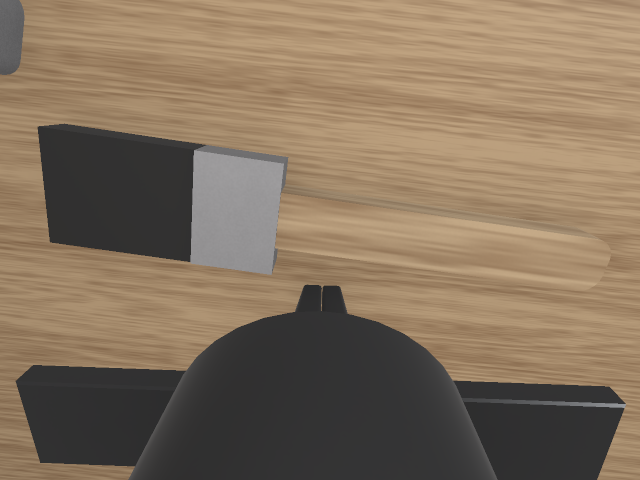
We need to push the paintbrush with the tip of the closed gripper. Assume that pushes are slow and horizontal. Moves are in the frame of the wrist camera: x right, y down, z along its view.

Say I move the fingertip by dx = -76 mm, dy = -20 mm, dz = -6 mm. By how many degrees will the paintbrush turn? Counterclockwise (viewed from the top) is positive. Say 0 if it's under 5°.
0

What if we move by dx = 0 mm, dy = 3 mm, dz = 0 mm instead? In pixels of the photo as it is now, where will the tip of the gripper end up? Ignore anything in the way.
(321, 306)

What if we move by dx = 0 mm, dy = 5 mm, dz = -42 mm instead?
(322, 344)
